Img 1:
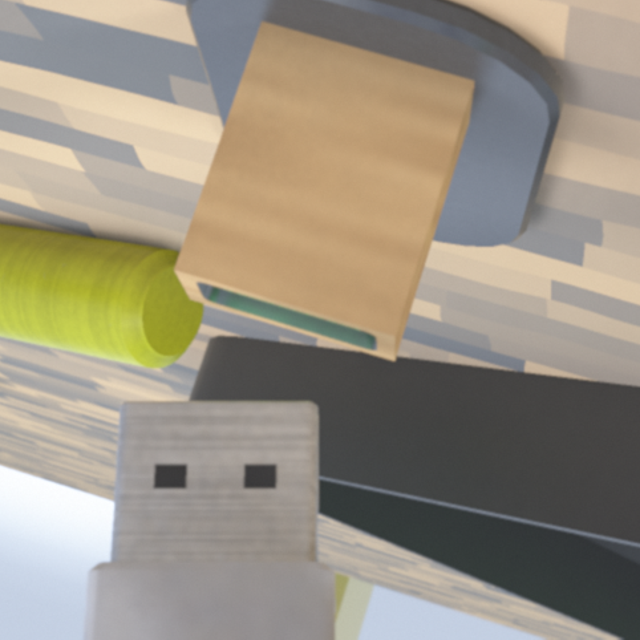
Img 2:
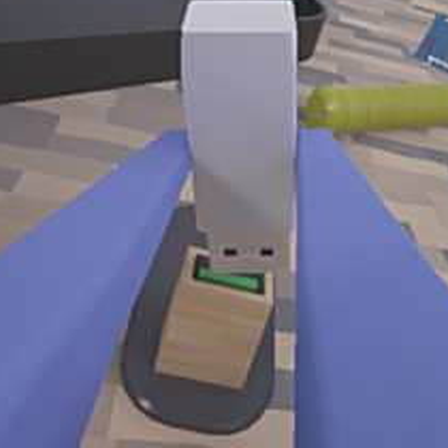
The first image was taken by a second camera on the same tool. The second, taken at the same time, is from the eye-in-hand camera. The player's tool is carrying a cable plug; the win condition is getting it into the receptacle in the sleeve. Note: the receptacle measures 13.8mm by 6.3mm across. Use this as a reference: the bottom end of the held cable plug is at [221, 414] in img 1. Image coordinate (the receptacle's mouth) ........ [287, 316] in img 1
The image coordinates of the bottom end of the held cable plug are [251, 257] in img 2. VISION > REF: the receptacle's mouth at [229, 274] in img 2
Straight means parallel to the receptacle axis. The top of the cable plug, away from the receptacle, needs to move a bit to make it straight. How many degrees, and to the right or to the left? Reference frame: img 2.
15° to the right
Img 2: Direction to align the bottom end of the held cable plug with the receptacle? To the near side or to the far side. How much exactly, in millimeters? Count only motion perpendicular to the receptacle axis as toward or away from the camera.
4.6 mm to the far side
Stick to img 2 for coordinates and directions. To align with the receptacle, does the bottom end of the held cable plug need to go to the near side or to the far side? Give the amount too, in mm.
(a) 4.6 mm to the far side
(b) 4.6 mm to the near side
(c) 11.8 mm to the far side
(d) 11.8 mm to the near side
a
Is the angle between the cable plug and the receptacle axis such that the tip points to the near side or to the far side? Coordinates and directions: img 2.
far side
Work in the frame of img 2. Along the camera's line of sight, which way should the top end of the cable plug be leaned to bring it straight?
Away from the camera
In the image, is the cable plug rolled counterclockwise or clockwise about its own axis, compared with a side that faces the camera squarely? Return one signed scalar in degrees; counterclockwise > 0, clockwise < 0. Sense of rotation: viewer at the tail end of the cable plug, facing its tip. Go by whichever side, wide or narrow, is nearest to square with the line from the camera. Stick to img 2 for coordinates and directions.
-6
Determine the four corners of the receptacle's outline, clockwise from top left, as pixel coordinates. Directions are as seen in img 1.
[194, 279], [376, 334], [377, 352], [204, 300]
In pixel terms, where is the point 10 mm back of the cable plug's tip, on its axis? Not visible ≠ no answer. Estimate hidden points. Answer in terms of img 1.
[216, 556]
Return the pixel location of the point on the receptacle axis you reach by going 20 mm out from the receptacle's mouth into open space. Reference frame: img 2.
[261, 183]
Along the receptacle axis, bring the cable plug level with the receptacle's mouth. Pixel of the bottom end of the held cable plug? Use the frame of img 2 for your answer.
[236, 298]
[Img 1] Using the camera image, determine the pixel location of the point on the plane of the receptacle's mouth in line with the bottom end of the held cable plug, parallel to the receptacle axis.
[261, 294]
